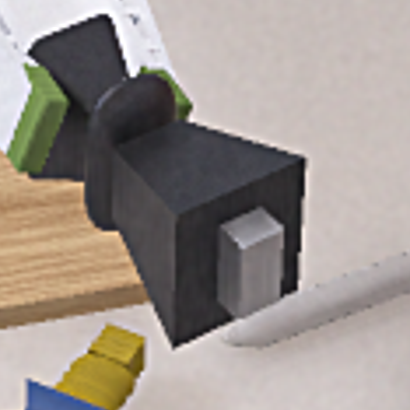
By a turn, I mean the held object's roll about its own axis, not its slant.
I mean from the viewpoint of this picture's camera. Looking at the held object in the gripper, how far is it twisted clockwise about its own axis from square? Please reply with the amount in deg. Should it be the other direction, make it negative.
-20

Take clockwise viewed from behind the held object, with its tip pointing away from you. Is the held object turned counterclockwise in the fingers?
No

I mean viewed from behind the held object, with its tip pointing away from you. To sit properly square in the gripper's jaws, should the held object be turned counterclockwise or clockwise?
Counterclockwise
